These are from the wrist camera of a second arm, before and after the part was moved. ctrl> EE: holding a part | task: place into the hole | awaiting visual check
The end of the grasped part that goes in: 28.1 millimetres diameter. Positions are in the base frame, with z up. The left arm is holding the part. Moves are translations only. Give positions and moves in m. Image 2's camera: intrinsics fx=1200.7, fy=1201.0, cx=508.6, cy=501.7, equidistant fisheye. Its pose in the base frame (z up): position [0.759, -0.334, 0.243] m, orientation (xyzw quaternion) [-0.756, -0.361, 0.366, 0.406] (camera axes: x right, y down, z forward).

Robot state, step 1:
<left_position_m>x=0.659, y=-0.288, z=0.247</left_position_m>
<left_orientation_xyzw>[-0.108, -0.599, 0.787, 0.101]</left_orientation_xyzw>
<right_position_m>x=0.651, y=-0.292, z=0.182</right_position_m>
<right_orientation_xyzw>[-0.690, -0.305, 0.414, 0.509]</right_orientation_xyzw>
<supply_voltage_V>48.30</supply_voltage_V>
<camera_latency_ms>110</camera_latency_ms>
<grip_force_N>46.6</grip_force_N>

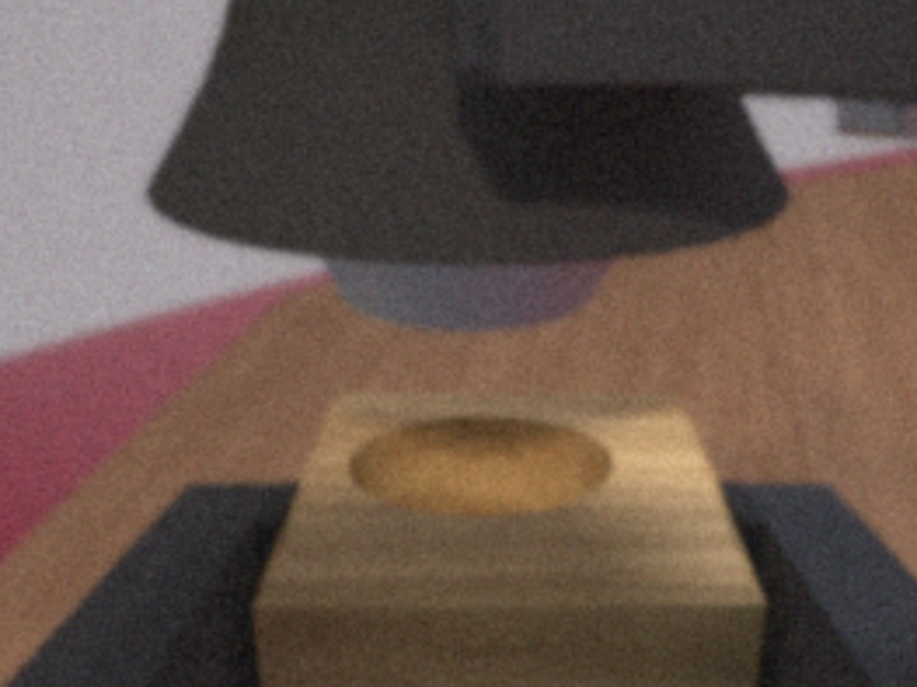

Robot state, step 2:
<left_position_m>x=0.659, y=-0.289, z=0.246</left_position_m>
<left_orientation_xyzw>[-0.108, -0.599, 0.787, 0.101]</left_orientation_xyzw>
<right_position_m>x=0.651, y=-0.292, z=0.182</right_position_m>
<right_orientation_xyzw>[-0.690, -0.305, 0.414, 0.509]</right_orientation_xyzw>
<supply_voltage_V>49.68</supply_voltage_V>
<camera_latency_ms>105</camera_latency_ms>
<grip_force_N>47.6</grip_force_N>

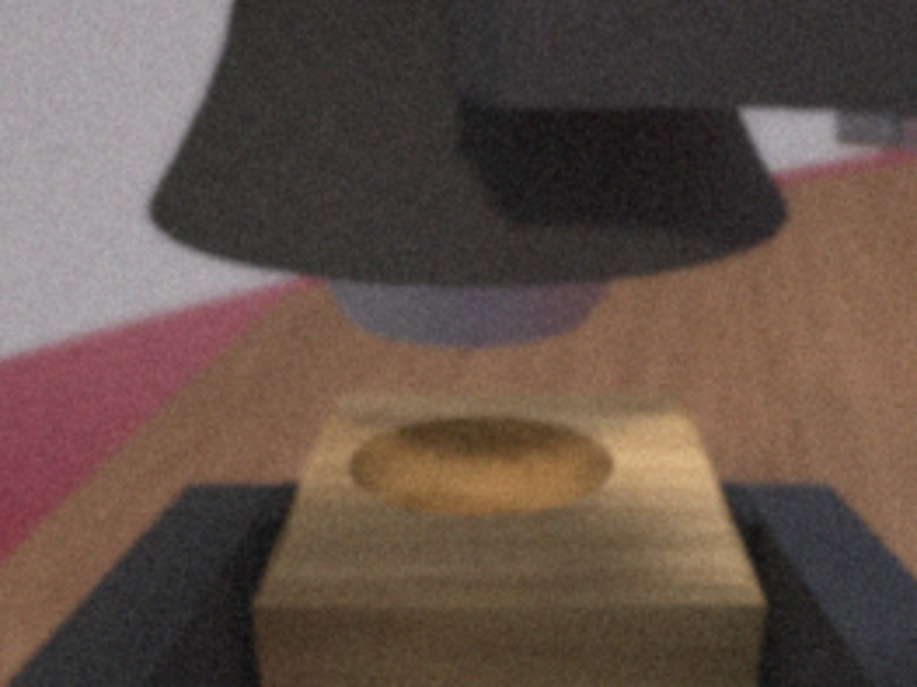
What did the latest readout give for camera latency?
105 ms

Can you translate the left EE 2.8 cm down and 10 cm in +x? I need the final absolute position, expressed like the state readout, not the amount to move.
x=0.759, y=-0.289, z=0.218

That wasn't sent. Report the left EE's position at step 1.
x=0.659, y=-0.288, z=0.247

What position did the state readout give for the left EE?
x=0.659, y=-0.289, z=0.246
